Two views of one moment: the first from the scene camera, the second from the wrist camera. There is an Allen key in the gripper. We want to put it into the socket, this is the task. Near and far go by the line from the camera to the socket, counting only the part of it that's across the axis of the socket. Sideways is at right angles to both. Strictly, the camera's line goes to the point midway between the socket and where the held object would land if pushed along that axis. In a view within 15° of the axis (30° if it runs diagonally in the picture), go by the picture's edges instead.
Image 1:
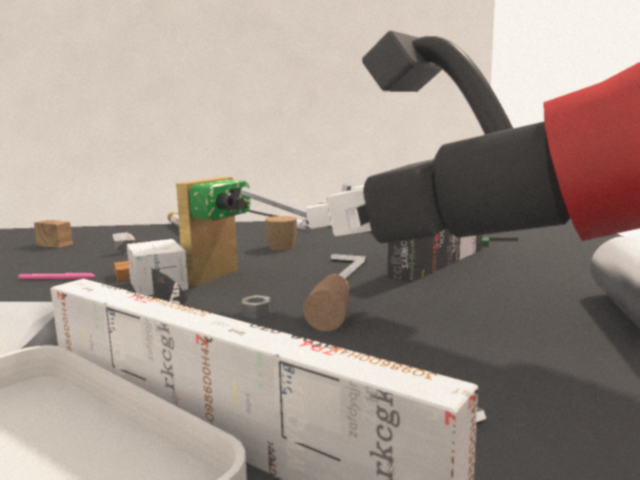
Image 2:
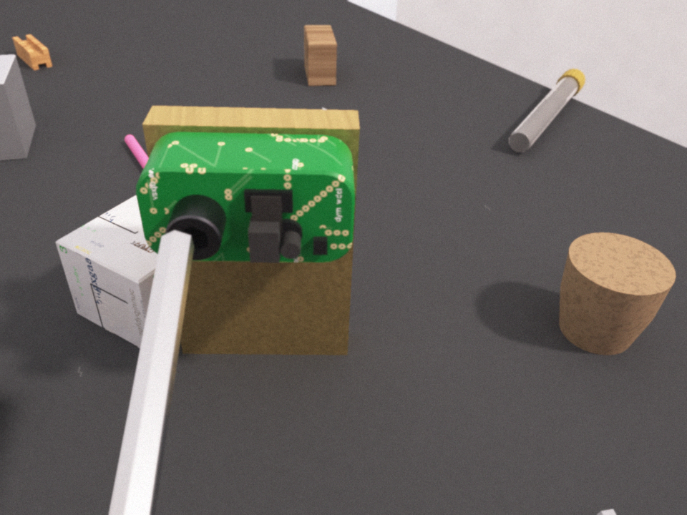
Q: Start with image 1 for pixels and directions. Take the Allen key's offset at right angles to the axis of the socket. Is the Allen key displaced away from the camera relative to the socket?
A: No
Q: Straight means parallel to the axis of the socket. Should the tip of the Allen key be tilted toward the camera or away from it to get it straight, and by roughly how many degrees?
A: Away from the camera, 3.8°
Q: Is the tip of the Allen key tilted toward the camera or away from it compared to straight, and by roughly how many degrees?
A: Toward the camera, 3.8°
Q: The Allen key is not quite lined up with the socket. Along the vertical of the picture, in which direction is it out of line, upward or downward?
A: Upward
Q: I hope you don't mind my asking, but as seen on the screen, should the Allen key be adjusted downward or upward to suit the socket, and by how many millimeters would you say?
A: Downward, 7.8 mm
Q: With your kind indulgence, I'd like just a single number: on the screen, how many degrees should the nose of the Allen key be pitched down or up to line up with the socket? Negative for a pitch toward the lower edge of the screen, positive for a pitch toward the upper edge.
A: -13.5°
